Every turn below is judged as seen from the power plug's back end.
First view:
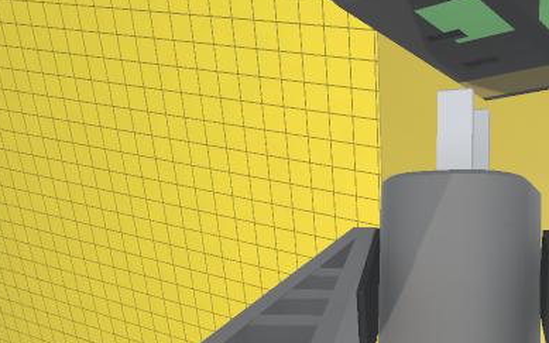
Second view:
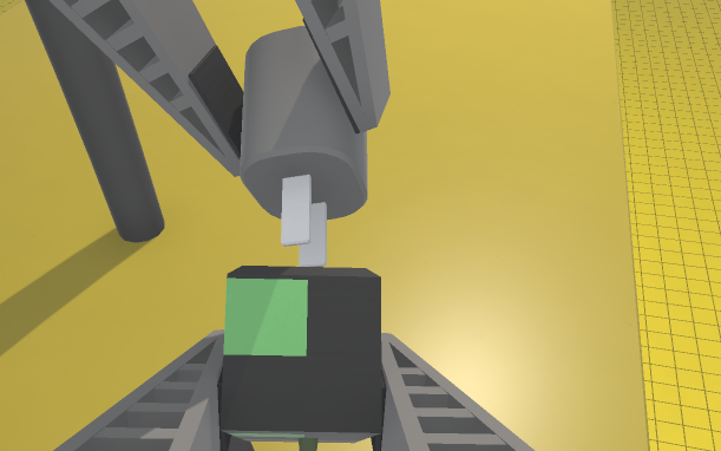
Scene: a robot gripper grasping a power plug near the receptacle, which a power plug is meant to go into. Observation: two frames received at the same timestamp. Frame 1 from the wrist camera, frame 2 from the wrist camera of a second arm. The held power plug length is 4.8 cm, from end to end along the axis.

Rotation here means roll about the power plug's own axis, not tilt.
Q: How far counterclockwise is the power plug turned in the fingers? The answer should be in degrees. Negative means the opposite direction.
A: 15.3
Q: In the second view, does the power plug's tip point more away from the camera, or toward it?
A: toward
